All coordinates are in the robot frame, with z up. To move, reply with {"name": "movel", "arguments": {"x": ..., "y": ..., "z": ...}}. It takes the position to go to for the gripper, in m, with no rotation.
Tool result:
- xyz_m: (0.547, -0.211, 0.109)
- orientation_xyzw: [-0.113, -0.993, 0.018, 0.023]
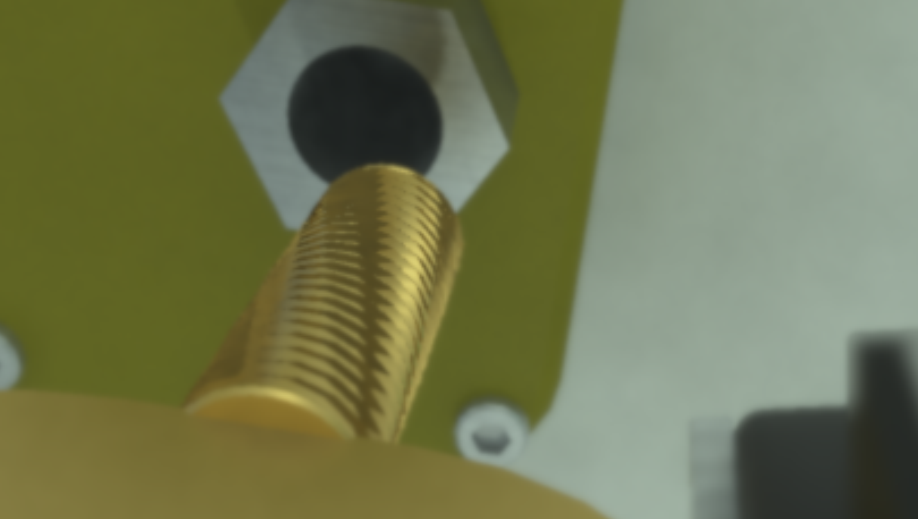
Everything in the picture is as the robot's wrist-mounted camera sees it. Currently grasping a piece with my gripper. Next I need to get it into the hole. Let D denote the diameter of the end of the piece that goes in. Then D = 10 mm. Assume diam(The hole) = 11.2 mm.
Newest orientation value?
[-0.113, -0.993, 0.018, 0.023]
